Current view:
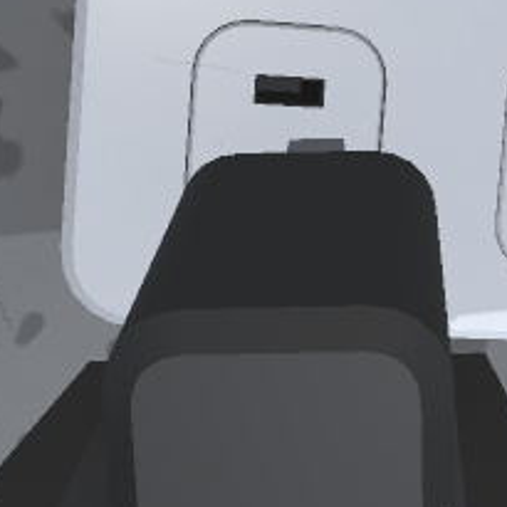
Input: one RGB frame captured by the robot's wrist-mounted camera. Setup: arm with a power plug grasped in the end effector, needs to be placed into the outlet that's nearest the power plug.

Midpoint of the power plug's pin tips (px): (318, 196)
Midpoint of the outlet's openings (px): (285, 144)
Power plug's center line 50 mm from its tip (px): (292, 372)
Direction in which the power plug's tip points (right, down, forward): [-0.02, -0.26, 0.97]

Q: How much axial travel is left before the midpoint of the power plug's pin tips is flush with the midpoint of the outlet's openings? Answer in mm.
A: Can't tell exactly when looking along the axis: about 0 to 12 mm. A look from the side would settle it.
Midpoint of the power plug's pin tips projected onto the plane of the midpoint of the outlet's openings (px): (313, 190)
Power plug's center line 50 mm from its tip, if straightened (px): (404, 284)

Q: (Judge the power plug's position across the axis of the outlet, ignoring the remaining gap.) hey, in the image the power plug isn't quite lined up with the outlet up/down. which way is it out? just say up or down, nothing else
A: down

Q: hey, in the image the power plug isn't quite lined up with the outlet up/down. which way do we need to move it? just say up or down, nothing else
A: up

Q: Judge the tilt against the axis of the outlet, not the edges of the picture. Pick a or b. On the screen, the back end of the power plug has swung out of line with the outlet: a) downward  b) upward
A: a

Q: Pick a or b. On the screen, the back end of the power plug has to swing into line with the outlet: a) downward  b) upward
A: b

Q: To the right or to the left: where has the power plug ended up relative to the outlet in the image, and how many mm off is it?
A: To the right, 3 mm

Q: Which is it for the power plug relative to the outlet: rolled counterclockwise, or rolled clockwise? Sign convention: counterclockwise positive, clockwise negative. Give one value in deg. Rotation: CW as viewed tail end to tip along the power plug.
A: 7
